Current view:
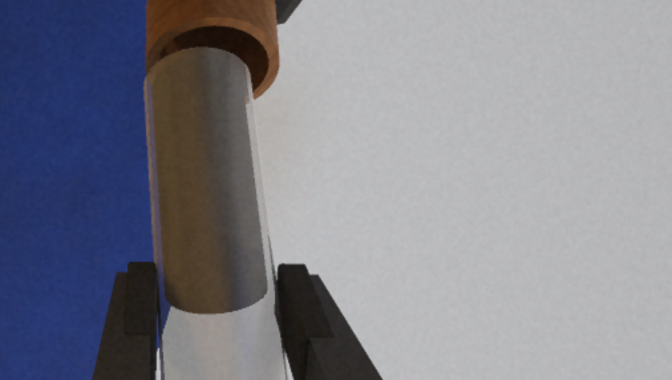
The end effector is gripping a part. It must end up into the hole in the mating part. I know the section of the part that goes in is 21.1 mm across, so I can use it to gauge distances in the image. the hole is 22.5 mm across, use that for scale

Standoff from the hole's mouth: 3 mm
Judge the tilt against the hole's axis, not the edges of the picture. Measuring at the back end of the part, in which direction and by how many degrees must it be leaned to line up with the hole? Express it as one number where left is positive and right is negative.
+3.3°
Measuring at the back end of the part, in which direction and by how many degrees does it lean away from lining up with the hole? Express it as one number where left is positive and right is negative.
-3.3°
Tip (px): (196, 80)
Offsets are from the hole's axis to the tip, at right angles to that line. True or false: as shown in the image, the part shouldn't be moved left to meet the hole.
True
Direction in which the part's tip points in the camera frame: [-0.05, -0.90, 0.43]
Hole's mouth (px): (212, 67)
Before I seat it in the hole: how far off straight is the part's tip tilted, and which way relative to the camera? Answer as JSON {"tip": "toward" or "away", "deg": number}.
{"tip": "toward", "deg": 2.9}
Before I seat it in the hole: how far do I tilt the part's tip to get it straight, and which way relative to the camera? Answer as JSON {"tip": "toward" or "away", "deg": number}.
{"tip": "away", "deg": 2.9}
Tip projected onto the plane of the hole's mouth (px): (196, 68)
